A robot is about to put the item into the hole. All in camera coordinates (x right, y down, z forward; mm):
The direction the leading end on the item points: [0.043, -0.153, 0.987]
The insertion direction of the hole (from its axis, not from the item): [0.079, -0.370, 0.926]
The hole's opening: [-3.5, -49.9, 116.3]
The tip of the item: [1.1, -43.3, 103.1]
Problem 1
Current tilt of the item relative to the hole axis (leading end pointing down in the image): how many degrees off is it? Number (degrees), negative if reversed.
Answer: 13

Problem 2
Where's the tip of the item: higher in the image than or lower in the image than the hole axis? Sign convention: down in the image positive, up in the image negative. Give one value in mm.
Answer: 1

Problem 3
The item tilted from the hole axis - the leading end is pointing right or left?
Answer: left

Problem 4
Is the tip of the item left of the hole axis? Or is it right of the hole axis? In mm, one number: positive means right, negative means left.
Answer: 6
